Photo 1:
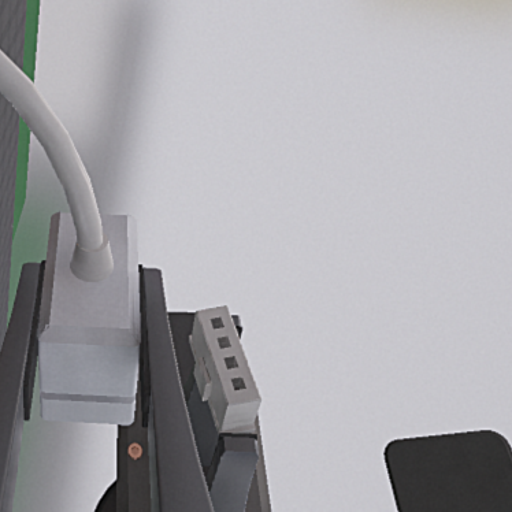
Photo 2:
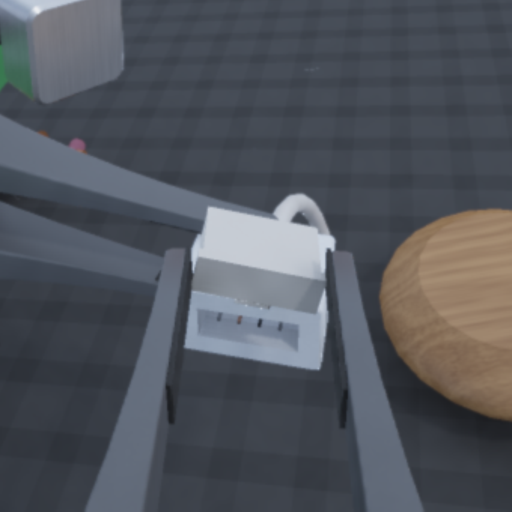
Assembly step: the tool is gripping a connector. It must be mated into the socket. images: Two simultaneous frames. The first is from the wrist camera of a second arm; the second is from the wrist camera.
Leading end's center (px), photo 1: [227, 352]
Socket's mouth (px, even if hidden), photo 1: [89, 351]
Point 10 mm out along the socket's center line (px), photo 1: [88, 382]
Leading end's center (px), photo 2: [258, 231]
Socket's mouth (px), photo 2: [247, 330]
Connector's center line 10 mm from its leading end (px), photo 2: [258, 268]
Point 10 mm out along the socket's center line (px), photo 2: [236, 370]
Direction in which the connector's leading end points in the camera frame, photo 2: [0.05, -0.41, 0.91]
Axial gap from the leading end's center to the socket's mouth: 2.0 mm
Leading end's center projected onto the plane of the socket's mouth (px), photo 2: [261, 224]
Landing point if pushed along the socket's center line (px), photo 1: [228, 345]
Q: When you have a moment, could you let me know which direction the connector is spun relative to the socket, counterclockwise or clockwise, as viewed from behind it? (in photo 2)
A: Clockwise
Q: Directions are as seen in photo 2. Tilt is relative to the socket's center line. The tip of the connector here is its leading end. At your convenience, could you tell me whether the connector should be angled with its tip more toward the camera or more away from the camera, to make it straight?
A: Toward
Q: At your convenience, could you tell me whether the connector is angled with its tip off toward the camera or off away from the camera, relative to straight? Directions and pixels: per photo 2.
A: Away
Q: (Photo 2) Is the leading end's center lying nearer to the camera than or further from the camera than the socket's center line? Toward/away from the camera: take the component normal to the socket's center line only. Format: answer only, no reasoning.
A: Nearer
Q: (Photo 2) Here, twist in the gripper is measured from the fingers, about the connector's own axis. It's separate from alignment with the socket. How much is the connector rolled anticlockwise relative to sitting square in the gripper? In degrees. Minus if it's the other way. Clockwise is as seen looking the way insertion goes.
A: -13
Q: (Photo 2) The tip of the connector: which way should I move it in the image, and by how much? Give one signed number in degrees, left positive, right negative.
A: -10°
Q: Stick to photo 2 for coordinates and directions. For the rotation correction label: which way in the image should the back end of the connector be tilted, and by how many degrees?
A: Left, 10°
